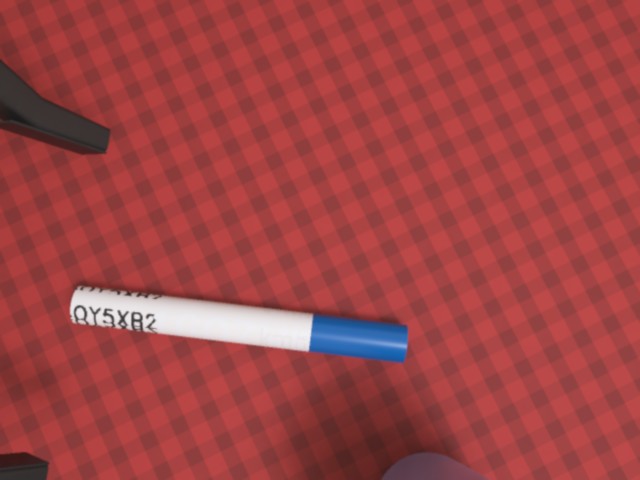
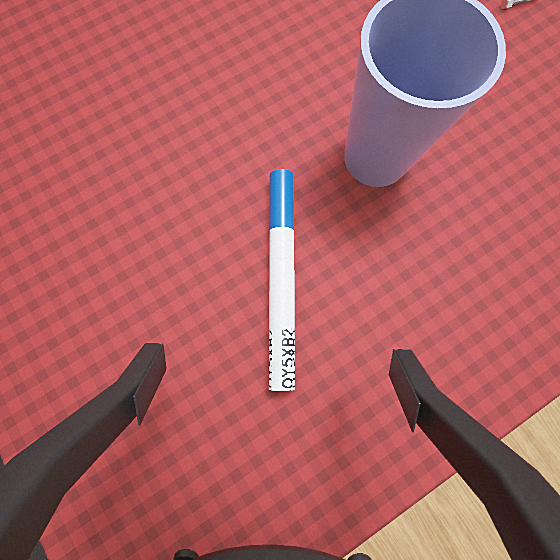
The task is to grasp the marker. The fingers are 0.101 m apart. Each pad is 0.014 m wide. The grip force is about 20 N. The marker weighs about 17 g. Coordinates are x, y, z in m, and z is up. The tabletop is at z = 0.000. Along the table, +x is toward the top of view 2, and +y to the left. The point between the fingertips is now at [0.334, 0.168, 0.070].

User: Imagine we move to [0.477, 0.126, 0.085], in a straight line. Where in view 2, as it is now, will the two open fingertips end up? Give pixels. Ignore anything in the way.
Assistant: [260, 55] and [469, 60]

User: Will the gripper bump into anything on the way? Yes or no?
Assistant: Yes
